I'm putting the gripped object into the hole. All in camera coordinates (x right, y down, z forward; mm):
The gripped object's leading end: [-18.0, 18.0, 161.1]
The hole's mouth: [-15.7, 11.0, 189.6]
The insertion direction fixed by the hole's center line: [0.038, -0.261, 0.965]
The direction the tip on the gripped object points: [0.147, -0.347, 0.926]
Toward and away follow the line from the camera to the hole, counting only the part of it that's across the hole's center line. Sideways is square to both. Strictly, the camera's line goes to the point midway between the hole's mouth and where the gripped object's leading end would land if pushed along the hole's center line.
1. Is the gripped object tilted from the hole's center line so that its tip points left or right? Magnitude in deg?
right, 3.9°

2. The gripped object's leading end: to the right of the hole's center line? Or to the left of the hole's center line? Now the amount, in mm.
left, 1 mm

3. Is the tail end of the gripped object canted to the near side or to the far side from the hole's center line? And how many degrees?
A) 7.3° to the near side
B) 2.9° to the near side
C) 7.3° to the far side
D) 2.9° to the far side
C
